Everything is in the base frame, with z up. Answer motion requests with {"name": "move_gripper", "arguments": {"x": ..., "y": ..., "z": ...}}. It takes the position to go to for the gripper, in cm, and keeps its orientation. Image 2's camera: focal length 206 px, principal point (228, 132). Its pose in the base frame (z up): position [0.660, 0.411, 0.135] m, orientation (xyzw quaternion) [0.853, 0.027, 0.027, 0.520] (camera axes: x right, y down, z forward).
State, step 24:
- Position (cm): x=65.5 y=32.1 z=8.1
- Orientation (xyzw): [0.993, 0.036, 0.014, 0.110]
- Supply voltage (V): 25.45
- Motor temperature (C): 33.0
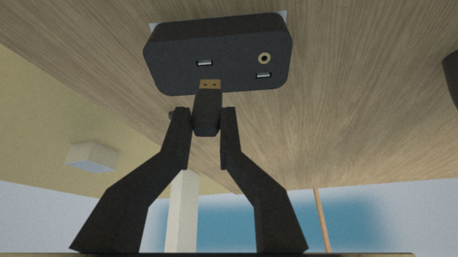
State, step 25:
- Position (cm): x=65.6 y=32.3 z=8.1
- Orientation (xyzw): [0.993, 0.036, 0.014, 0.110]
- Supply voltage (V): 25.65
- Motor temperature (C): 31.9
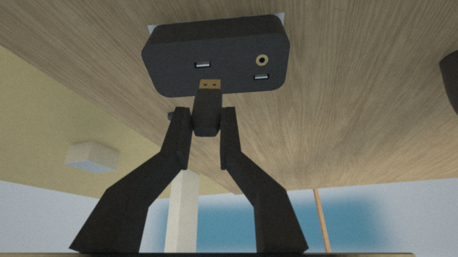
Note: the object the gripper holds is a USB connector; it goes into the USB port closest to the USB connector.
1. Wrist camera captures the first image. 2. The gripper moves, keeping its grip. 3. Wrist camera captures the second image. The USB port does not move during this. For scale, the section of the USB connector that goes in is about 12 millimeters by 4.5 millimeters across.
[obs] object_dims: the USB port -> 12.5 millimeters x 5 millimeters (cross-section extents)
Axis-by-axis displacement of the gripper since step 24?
x=0.1 y=0.2 z=0.0
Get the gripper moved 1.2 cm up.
{"name": "move_gripper", "arguments": {"x": 65.6, "y": 32.3, "z": 9.3}}
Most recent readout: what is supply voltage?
25.65 V
